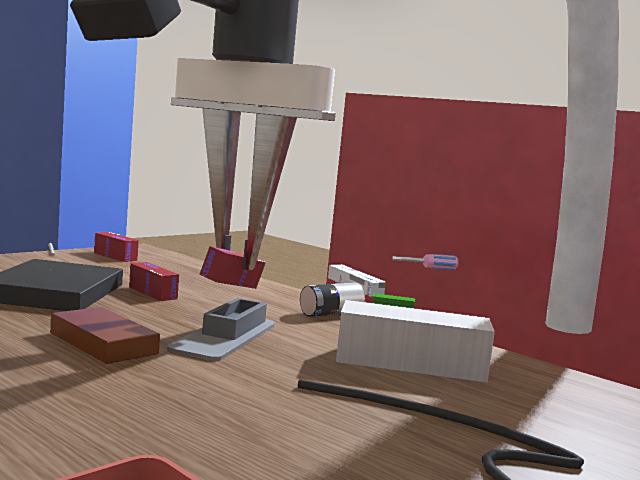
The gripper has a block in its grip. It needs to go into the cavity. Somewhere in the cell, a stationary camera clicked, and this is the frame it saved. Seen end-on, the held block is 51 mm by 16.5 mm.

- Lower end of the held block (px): (228, 282)
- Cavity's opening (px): (236, 307)
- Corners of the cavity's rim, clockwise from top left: (210, 313), (240, 299), (260, 302), (232, 317)
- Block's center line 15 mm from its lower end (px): (235, 263)
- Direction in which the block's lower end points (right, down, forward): [-0.35, 0.94, 0.03]
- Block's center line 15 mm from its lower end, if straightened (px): (230, 262)
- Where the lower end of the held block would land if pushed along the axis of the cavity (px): (226, 306)
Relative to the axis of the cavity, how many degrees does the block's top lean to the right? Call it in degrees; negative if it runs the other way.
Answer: 15
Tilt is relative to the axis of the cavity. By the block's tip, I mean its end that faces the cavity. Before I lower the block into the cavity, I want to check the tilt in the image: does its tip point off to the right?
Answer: No
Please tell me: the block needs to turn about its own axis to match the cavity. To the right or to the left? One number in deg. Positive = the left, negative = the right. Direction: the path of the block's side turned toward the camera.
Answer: -14
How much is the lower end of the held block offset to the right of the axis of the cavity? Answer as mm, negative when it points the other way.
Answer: -7.4
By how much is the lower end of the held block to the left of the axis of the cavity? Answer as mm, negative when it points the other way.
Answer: 7.4
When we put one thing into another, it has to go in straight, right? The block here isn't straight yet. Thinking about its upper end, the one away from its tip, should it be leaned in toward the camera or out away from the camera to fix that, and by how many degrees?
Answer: In toward the camera, 5 degrees.
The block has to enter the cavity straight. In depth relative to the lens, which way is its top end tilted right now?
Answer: Away from the lens
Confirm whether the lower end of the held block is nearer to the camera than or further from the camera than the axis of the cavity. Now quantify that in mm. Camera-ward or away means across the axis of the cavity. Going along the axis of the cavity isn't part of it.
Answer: Hard to tell from this view: somewhere between 7.0 mm nearer and 6.0 mm further. A closer look or another angle would help.
